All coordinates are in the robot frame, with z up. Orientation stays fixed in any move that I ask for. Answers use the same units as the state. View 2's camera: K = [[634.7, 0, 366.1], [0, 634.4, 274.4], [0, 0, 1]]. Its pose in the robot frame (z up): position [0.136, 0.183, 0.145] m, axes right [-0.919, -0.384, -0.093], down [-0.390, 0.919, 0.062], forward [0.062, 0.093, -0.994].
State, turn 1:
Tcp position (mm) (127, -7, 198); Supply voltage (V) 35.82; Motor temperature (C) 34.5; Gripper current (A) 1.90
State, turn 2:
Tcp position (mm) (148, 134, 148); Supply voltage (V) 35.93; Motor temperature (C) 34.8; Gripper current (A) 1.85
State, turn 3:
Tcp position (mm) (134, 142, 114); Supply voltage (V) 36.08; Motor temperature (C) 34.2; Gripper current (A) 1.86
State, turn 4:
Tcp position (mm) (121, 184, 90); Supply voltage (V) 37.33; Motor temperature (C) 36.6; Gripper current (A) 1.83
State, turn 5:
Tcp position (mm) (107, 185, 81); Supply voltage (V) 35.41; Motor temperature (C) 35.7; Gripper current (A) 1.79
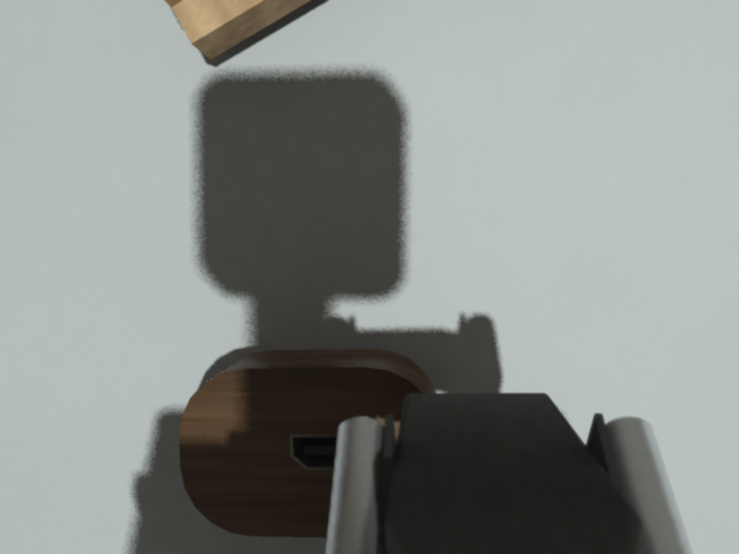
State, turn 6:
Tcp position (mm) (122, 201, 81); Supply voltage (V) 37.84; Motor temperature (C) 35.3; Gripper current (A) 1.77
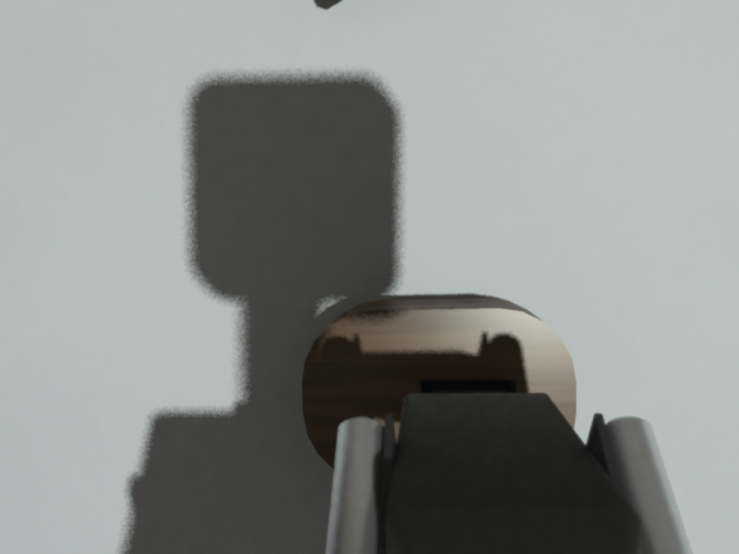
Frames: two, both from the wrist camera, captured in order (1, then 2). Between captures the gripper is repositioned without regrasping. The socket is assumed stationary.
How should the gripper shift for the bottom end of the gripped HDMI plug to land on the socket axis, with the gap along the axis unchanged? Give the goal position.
(122, 201, 81)
